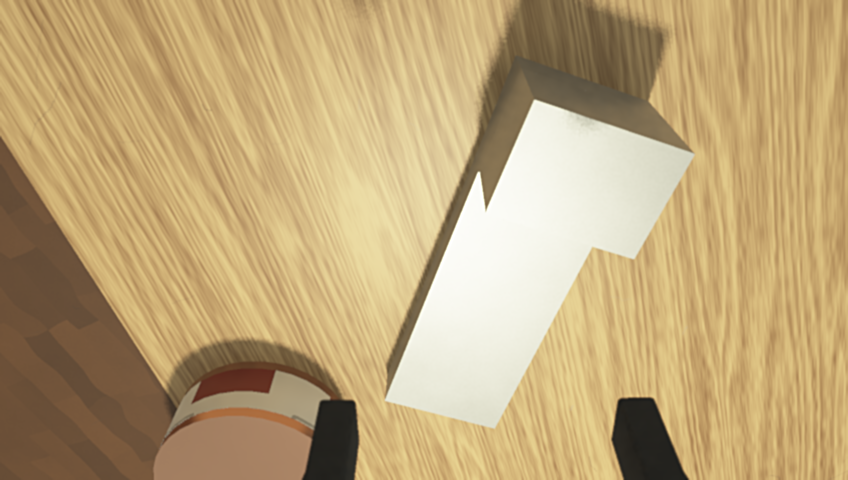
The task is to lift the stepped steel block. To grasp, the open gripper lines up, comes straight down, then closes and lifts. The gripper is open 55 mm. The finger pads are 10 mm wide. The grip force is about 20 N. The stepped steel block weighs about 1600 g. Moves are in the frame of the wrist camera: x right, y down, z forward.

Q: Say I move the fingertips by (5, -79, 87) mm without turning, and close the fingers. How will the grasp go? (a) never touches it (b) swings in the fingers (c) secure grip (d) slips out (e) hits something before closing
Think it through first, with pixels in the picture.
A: Open fingertips: (398, 125) and (558, 123)
Their height above the table: 20 mm
Way in: a finger hits the stepped steel block at (574, 174).
Answer: e

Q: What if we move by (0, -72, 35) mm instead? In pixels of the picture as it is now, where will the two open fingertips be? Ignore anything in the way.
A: (370, 117) and (576, 114)

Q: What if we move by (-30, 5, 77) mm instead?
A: (292, 372) and (457, 371)

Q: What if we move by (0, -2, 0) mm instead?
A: (358, 409) and (613, 408)

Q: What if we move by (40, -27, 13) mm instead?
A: (533, 291) and (768, 288)

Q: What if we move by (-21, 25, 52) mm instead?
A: (305, 458) and (492, 457)
